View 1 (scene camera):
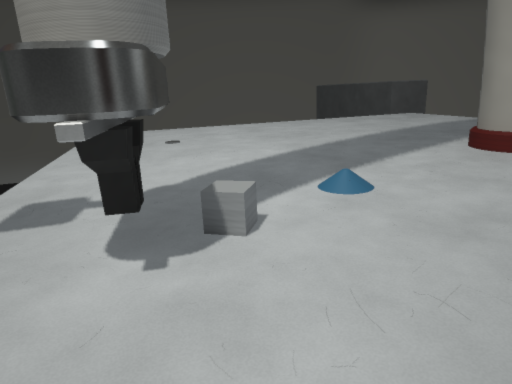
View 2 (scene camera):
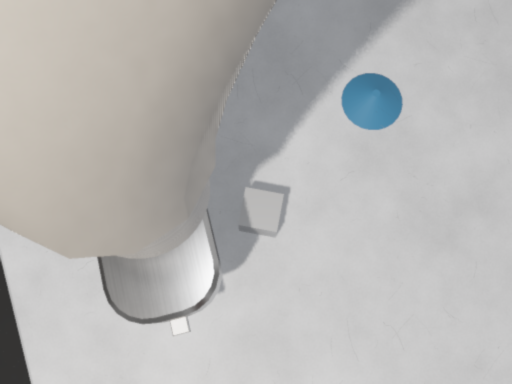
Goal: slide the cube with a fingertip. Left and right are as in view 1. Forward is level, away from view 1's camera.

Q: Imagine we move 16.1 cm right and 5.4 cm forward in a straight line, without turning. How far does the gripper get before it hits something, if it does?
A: About 3.4 cm
